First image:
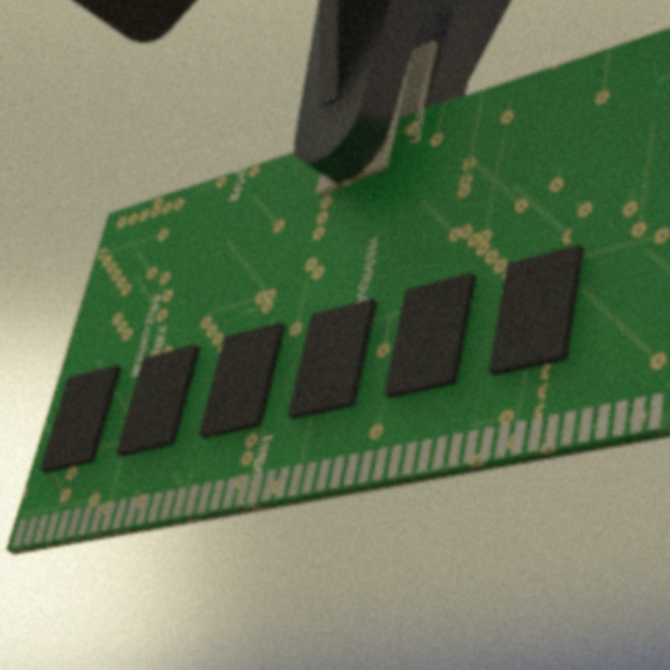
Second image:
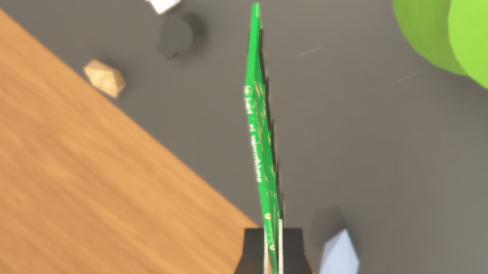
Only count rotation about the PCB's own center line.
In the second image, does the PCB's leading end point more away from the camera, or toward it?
Away
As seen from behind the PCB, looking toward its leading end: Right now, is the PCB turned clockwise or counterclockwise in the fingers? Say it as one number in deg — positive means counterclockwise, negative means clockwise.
6
